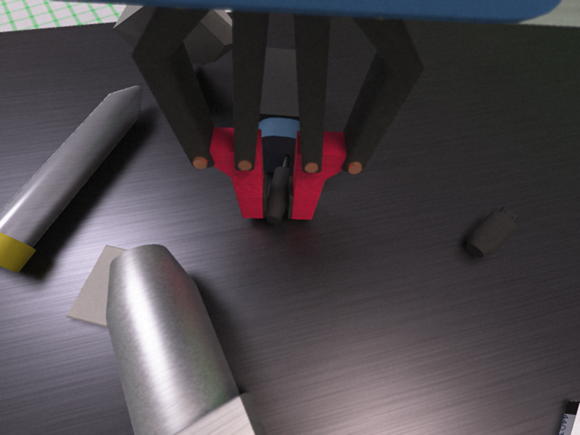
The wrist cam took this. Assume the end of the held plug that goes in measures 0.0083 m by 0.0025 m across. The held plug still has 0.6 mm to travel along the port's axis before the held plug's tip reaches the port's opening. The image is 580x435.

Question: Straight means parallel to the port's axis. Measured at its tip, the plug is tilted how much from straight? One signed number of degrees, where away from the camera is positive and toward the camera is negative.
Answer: -6°
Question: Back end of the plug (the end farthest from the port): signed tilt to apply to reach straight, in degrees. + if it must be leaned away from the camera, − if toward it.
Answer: -6°
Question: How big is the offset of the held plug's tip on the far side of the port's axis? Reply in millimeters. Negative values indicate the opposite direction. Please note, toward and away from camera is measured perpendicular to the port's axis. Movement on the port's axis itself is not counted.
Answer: -1
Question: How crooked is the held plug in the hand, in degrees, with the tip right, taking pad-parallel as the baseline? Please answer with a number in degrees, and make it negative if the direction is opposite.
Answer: 11
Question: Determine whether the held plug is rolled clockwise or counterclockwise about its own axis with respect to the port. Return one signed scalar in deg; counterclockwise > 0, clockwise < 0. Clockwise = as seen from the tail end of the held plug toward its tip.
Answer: 0
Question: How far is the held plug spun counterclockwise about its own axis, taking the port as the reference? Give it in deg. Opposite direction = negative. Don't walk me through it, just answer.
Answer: 0
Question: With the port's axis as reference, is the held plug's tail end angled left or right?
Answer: Left
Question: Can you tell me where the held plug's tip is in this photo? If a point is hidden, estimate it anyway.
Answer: [286, 160]
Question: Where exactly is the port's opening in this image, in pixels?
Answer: [286, 160]
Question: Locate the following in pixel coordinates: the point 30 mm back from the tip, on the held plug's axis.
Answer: [273, 217]
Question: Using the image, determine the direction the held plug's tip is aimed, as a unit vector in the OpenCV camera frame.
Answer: [0.19, -0.91, 0.37]
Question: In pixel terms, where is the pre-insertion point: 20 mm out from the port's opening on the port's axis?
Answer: [283, 196]
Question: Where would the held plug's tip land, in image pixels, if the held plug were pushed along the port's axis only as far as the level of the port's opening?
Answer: [286, 159]
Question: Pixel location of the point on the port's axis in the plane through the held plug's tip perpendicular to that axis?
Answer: [286, 161]
